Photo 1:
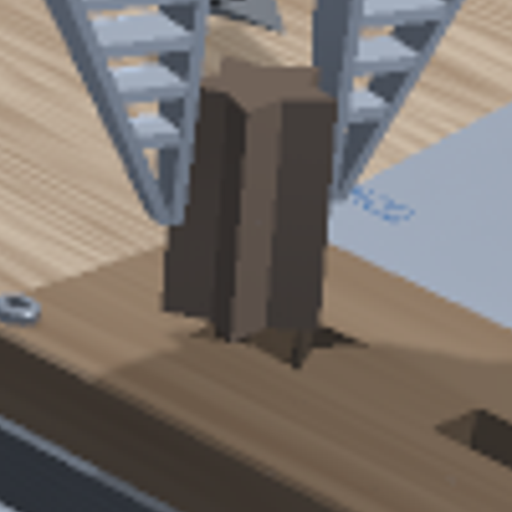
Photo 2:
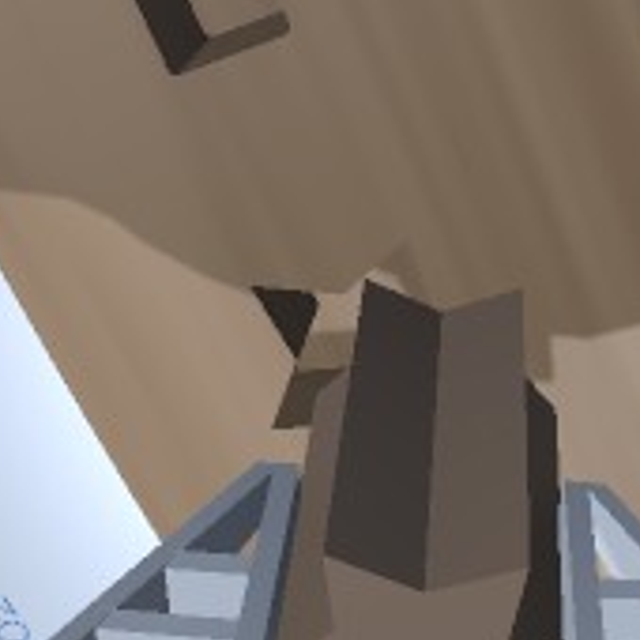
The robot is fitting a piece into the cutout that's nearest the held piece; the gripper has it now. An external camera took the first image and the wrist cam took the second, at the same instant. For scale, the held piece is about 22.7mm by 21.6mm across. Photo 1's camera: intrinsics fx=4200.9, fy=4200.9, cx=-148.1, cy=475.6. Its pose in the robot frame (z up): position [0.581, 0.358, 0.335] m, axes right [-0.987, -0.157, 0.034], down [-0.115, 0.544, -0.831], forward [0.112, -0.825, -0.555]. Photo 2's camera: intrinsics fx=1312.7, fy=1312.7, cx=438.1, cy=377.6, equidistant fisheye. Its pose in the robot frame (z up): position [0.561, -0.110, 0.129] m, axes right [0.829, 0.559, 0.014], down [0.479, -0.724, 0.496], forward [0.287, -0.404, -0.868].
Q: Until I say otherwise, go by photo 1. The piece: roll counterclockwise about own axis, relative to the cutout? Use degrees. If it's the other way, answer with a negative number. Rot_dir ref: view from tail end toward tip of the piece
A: -25
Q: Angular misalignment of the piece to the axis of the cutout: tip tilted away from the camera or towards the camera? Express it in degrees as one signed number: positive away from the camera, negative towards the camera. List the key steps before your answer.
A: If it were straight, the piece would be seen about 66° from end-on
It's seen about 67° from end-on
Its tail end leans 67 - 66 = 1° away from the camera, so its tip points towards the camera
Answer: -1
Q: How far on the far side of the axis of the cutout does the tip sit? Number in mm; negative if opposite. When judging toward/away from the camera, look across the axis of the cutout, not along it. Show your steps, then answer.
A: Photo 1: tip at (244, 310), cutout at (271, 327)
Photo 2: tip at (438, 370), cutout at (374, 362)
Let g be the gap along the axis, d the offset away from photo 1's camera, and s the offset to the right in photo 1
s ≈ -4.2 mm
In photo 1 it looks 1.5 mm out along the axis: 0.91 g + 0.41 d = 1.5
In photo 2 it looks -1.1 mm out along the axis: 0.55 g + 0.79 d - 0.27 s = -1.1
Solving: g = 4.3 mm, d = -5.8 mm
Answer: -5.8
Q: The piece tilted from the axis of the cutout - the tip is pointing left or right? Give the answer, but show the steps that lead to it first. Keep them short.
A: Tip at (244, 310)
30 mm back along its center line: (258, 114)
If it were straight, that would be at (282, 118)
The difference has a component of 24.6 px left
At about 7.18 px/mm, that's 24.6 / 7.18 = 3.4 mm
Its tail end leans asin(3.4 / 30) = 7° that way, so its tip points right
Answer: right
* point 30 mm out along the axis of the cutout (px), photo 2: (311, 563)
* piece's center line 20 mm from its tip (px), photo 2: (428, 517)
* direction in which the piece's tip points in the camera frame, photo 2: [0.04, -0.60, 0.80]
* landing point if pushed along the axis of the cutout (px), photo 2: (443, 346)
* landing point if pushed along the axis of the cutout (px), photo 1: (238, 337)
